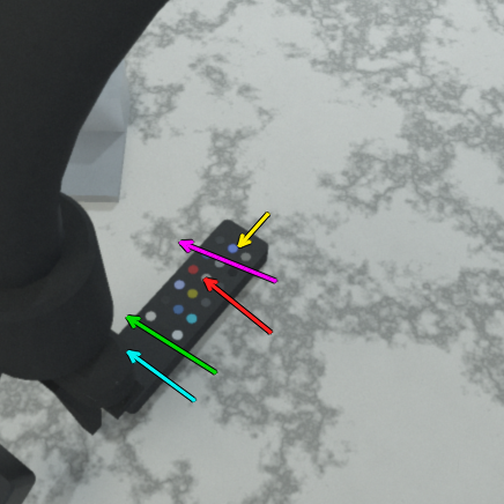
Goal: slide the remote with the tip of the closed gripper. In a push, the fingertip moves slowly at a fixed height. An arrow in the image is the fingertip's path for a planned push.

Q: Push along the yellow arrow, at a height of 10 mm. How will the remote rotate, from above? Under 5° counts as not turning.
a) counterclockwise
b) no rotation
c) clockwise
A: b
